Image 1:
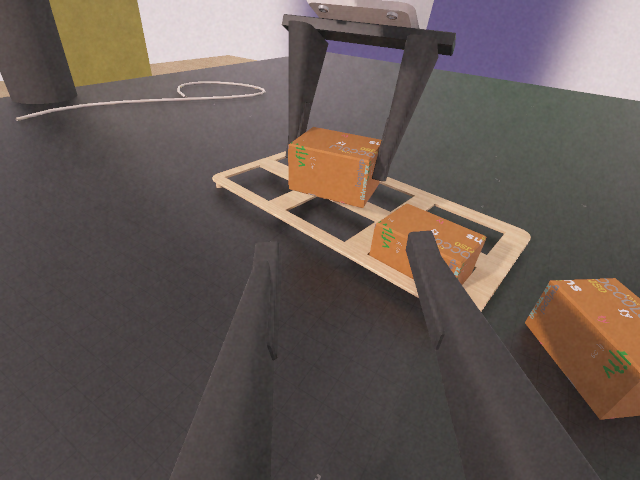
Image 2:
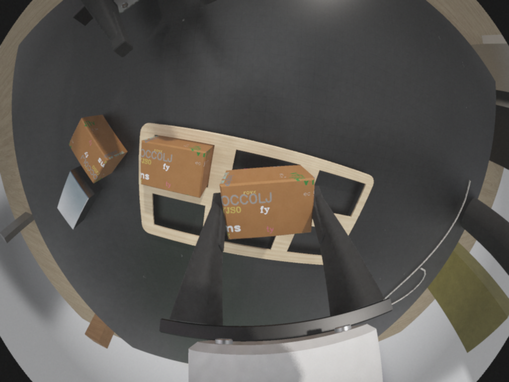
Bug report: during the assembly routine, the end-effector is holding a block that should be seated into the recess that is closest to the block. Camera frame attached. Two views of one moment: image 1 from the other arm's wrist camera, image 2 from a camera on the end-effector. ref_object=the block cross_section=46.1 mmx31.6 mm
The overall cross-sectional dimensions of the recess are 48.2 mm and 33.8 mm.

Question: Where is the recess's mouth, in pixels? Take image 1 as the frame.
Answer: (330, 215)
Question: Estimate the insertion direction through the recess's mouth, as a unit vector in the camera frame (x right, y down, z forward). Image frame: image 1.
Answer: [-0.07, 0.81, 0.58]
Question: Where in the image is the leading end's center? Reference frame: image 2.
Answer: (265, 191)
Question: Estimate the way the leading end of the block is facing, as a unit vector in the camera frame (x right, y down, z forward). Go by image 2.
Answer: [-0.02, -0.36, 0.93]
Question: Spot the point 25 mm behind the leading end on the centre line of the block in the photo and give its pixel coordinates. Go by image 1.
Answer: (337, 147)
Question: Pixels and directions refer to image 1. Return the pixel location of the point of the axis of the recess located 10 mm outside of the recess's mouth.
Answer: (332, 201)
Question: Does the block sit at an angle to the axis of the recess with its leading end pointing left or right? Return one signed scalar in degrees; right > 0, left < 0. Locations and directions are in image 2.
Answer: -1
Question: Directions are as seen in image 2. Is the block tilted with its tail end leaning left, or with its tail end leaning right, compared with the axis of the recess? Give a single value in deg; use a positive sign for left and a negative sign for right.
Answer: -1
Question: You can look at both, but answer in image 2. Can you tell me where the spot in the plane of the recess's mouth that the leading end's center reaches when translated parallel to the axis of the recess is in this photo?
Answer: (263, 180)
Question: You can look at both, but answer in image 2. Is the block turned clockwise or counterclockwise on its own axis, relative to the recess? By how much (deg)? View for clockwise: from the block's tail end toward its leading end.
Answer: counterclockwise, 18°
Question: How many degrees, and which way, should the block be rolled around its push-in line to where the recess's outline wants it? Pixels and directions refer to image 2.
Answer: 18° clockwise.
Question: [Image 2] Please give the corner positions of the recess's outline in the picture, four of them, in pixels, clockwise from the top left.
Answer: (236, 149), (301, 164), (287, 204), (227, 192)
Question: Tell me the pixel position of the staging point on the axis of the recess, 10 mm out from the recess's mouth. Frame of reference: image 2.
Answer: (264, 183)
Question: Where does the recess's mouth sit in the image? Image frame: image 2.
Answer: (263, 178)
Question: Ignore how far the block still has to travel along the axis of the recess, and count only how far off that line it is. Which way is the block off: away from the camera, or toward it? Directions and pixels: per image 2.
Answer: away
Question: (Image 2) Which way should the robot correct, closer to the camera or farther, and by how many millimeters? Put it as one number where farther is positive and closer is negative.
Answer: -1 mm
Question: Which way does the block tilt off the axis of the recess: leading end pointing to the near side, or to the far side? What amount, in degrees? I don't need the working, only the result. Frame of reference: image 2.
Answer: far side, 3°
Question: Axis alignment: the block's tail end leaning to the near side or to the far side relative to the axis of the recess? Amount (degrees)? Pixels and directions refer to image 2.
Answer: near side, 3°
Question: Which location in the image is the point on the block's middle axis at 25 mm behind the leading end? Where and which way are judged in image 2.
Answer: (268, 208)
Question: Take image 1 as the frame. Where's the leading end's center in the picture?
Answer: (335, 187)
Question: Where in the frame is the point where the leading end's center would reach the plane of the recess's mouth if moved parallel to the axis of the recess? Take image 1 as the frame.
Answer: (332, 214)
